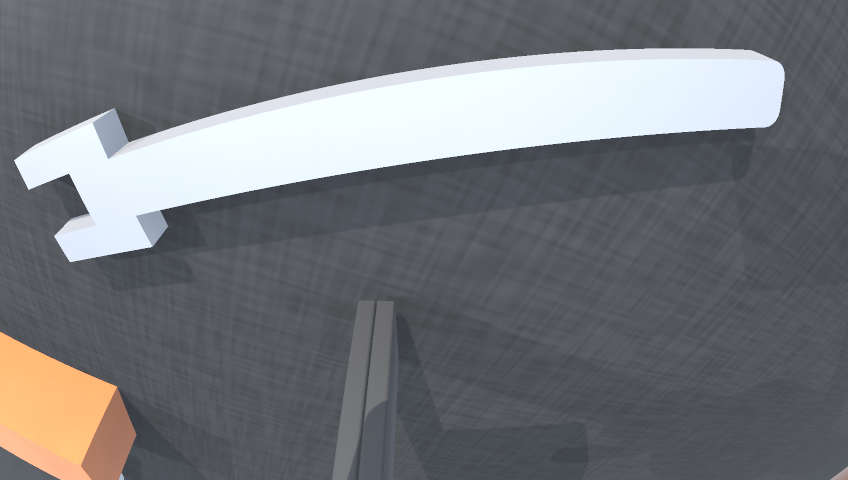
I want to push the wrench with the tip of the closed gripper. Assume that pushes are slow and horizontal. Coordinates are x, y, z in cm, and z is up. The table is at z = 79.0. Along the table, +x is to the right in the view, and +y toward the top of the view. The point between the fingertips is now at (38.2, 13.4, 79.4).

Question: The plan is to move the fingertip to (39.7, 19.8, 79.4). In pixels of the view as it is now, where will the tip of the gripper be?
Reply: (458, 35)

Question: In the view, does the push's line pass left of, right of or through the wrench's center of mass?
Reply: Right of it

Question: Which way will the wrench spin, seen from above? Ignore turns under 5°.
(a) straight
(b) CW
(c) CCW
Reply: c
